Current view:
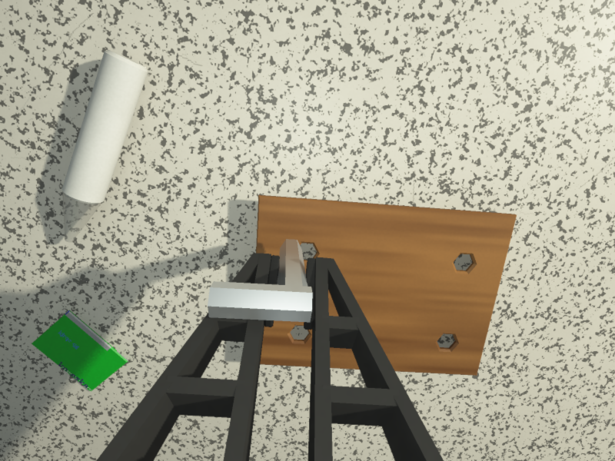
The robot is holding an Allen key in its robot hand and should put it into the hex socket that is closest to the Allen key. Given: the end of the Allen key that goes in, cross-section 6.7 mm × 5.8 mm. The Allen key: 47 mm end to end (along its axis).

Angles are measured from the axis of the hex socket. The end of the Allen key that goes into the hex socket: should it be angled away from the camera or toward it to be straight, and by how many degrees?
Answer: Toward the camera, 5°
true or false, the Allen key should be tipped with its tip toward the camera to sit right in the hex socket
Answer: true
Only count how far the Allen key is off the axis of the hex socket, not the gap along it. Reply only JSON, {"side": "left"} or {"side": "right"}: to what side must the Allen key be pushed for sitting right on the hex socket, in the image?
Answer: {"side": "right"}
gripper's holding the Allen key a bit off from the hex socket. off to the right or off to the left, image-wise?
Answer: to the left
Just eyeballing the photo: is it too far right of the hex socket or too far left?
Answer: It's too far left.
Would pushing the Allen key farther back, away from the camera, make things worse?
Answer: No
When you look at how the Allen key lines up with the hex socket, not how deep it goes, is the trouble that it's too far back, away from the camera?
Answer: No
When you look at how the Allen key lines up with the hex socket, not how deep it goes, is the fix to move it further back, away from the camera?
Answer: Yes
